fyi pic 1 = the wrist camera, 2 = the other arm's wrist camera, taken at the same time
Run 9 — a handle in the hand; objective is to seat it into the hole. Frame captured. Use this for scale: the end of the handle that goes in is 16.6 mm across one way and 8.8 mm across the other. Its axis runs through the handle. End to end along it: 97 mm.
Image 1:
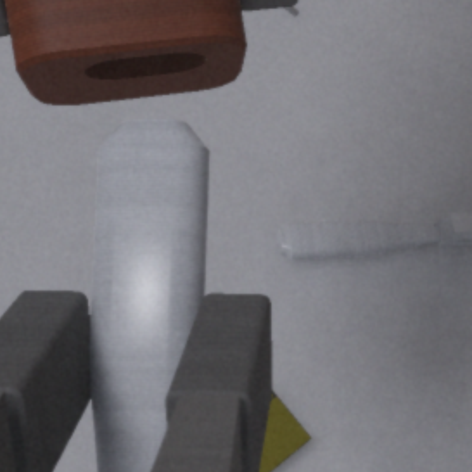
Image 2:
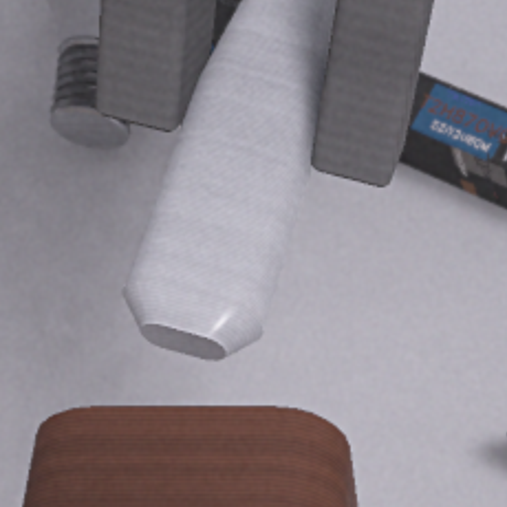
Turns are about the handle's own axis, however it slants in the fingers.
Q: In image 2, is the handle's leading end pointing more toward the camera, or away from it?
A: toward
